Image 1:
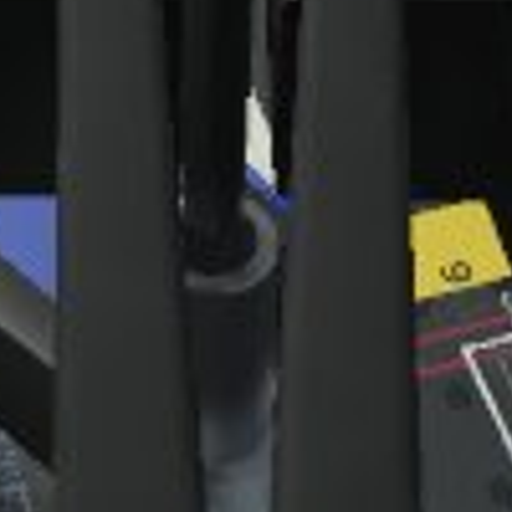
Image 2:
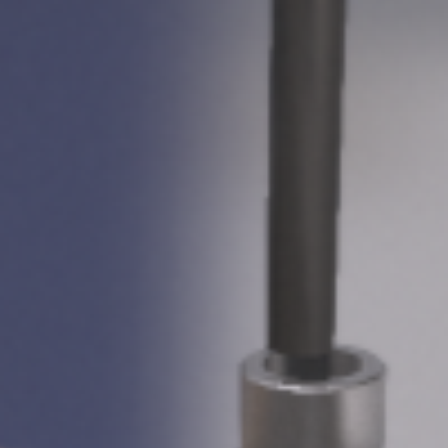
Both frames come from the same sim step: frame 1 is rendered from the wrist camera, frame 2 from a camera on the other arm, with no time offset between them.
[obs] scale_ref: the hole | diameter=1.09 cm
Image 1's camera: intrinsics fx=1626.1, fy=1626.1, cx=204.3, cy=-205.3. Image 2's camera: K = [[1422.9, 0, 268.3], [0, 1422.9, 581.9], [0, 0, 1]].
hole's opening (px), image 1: [211, 238]
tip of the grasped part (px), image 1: [212, 210]
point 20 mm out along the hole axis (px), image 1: [213, 108]
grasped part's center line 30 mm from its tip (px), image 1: [219, 15]
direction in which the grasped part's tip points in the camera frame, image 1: [-0.02, 0.82, 0.57]
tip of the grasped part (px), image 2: [300, 346]
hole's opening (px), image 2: [313, 363]
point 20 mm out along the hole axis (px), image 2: [314, 170]
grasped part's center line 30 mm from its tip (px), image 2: [307, 40]
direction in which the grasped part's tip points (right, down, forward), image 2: [-0.02, 0.91, 0.42]
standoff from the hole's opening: 0.23 cm
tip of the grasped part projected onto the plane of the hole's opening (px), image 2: [299, 368]
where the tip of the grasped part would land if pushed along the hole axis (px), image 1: [211, 224]
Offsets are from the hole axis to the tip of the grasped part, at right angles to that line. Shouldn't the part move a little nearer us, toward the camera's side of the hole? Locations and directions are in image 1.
Yes
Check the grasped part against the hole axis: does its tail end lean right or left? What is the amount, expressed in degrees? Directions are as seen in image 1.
right, 1°
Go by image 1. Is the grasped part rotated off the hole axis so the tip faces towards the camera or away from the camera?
away
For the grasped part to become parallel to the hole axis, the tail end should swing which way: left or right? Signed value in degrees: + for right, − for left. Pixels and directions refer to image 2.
-1
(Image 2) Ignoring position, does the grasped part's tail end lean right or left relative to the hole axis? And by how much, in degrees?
right, 1°
